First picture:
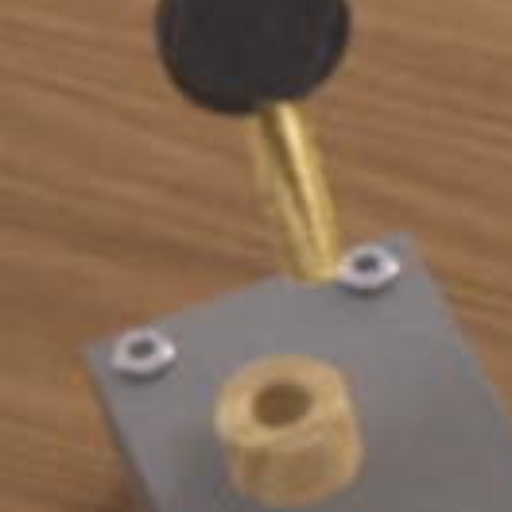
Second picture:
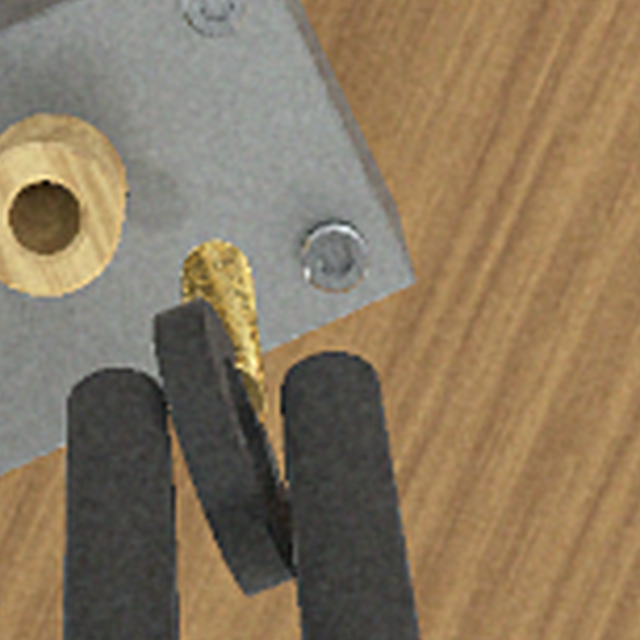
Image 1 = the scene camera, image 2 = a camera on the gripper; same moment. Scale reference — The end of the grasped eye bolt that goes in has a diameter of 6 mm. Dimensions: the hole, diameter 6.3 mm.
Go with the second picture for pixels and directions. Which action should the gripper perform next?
Move the grasped eye bolt 14.8 mm left and 1.3 mm closer to the camera. Then slide it straight in.
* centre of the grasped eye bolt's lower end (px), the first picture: (314, 266)
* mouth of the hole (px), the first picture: (278, 401)
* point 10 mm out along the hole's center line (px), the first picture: (258, 330)
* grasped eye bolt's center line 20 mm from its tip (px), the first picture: (275, 114)
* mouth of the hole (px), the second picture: (44, 219)
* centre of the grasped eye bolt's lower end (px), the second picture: (216, 274)
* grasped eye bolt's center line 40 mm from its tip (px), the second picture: (231, 505)
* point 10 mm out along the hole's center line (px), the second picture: (34, 262)
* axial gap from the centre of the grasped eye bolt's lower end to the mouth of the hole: 4.0 mm
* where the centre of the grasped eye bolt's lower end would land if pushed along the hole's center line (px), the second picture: (216, 257)
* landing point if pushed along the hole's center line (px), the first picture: (321, 294)
